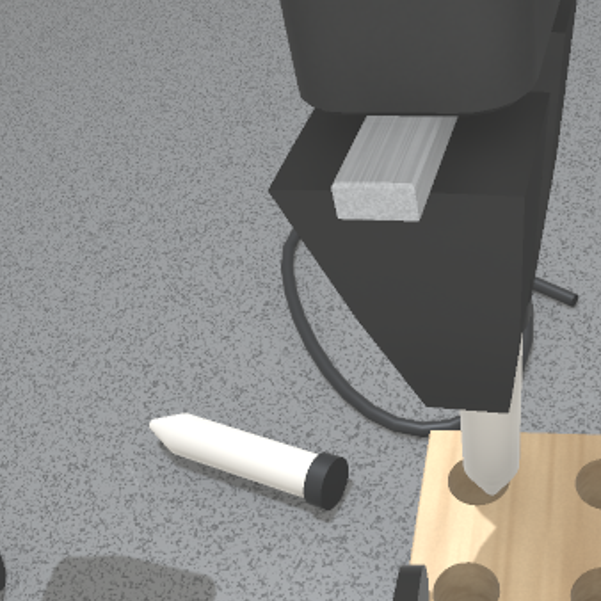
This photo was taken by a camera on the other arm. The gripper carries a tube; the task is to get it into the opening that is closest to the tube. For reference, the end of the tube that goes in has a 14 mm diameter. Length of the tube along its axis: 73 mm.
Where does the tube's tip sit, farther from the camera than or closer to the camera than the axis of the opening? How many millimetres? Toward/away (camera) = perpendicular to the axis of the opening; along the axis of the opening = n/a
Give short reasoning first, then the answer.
Tip at (491, 489), opening at (478, 479)
Gap along the axis ≈ 0.3 mm
Pushed straight in, it lands at (492, 490)
Its miss has a component of 11.9 px closer to the camera
Scale that way ≈ 3.1 px/mm
Offset = 11.9 / 3.1 = 3.8 mm
Answer: Closer, 3.8 mm
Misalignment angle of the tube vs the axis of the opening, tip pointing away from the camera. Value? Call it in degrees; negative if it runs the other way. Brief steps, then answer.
If it were straight, the tube would be seen about 36° from end-on
It's seen about 32° from end-on
Its back end leans 36 - 32 = 4° closer to the camera, so its tip points farther from the camera
Answer: +4
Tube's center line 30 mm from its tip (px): (490, 420)
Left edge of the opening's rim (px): (447, 483)
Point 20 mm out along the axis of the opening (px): (472, 431)
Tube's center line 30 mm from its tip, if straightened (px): (483, 415)
